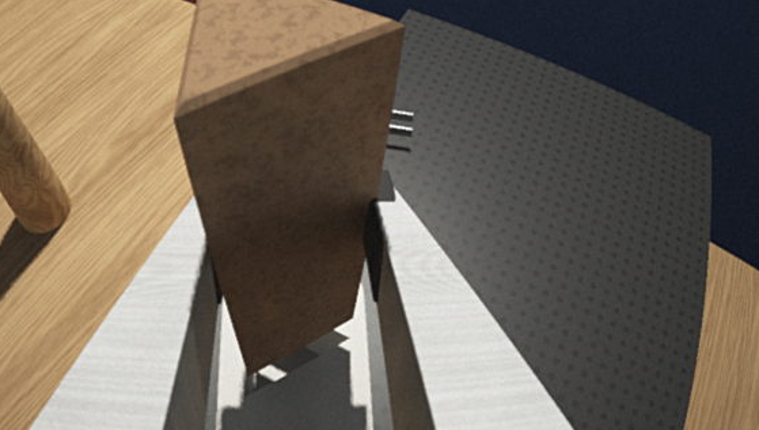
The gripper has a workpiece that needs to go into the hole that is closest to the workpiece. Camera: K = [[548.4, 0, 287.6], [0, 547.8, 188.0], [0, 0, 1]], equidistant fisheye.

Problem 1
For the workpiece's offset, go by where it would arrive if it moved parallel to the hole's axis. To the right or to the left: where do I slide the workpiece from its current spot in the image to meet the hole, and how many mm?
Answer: To the left, 1.9 mm

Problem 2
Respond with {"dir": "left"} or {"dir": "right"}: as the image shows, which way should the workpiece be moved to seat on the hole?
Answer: {"dir": "left"}

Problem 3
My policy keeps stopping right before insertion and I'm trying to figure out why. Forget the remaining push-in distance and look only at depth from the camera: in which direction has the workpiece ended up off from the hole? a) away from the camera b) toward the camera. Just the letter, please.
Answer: a

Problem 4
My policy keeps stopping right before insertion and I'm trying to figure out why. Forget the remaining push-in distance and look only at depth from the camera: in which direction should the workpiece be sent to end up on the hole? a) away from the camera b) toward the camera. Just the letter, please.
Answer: b

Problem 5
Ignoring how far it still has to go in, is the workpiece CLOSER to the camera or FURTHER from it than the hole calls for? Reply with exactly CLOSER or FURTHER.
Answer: FURTHER
